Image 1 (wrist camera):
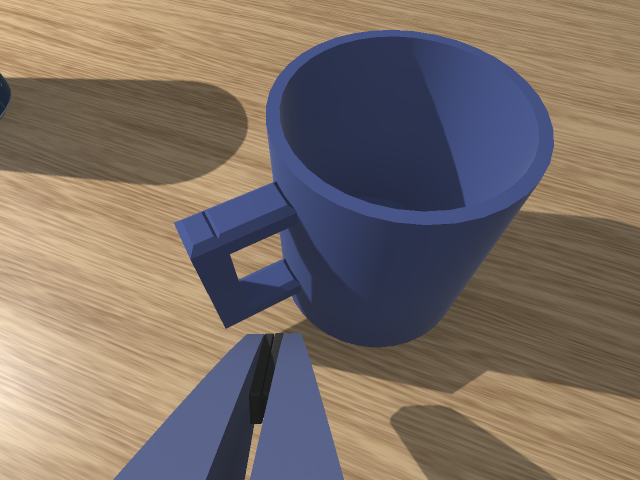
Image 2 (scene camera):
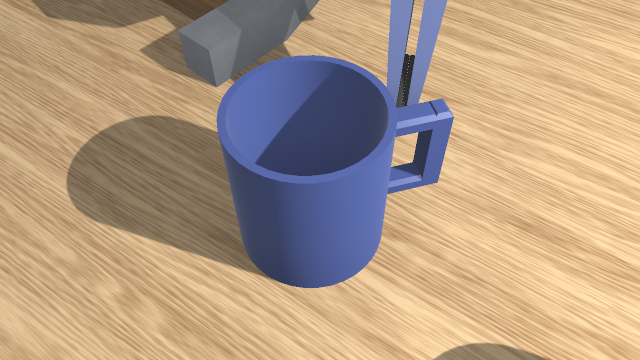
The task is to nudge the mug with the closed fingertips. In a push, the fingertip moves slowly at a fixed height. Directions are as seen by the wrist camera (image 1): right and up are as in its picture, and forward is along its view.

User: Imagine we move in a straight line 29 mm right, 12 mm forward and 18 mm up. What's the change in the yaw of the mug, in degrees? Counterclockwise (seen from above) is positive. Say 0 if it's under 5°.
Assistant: 16
